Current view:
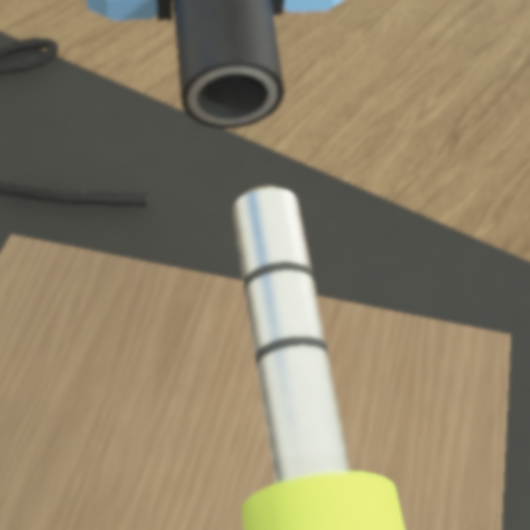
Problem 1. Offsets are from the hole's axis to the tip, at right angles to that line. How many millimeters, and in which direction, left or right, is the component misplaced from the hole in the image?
1.8 mm, right

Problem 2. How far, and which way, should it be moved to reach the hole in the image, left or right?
1.8 mm left

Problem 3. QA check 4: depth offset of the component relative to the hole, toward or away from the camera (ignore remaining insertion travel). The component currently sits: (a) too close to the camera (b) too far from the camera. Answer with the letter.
b

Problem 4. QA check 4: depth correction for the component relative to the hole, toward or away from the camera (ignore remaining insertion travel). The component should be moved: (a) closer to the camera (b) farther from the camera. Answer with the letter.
a

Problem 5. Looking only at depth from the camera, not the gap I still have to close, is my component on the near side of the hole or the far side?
It's on the far side.

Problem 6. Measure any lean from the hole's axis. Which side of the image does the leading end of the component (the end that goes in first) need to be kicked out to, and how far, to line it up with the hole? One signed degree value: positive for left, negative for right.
-3°

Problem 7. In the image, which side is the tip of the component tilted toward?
Left
